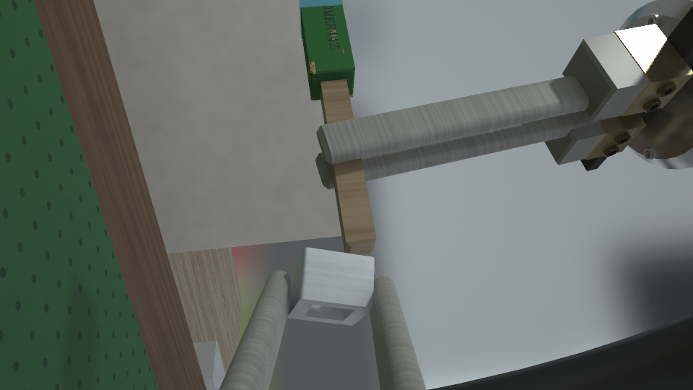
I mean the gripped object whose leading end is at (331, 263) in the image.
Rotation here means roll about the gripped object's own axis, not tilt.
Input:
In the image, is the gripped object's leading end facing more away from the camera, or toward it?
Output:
away
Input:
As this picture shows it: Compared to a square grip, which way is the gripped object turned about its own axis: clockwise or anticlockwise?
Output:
clockwise
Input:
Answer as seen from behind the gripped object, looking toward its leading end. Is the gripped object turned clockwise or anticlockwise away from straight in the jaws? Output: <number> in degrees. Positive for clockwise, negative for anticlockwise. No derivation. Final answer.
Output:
14
